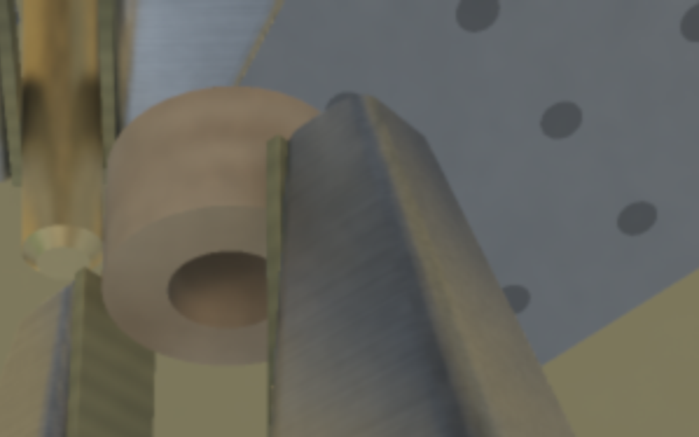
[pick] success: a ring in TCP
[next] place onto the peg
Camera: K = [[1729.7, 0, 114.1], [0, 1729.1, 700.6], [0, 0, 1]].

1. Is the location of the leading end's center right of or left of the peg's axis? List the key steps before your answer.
Leading end at (229,172), peg at (63,263)
Gap along the axis ≈ 6.7 mm
Pushed straight on, it lands at (224,87)
Its miss has a component of 165.4 px right
Scale that way ≈ 14.52 px/mm
Offset = 165.4 / 14.52 = 11.4 mm
So: Right
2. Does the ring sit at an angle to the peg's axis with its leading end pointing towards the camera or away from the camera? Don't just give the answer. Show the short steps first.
If it were straight, the ring would be seen about 51° from end-on
It's seen about 49° from end-on
Its back end leans 51 - 49 = 2° towards the camera, so its leading end points away from the camera
So: Away
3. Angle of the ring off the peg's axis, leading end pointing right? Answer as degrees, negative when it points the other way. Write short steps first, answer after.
Leading end at (229,172)
10 mm back along its center line: (228,303)
If it were straight, that would be at (236,307)
The difference has a component of 7.6 px left
At about 16.61 px/mm, that's 7.6 / 16.61 = 0.5 mm
Its back end leans asin(0.5 / 10) = 3° that way, so its leading end points right
So: +3
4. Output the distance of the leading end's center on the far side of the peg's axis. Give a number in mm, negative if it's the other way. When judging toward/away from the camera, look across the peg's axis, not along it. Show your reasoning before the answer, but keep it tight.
Leading end at (229,172), peg at (63,263)
Gap along the axis ≈ 6.7 mm
Pushed straight on, it lands at (224,87)
Its miss has a component of 169.5 px towards the camera
Scale that way ≈ 9.45 px/mm
Offset = 169.5 / 9.45 = 17.9 mm
So: -17.9
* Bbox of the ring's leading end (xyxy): [107, 82, 352, 251]
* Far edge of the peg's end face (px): (64,279)
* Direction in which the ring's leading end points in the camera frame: [0.03, -0.91, 0.41]
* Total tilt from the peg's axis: 4 degrees
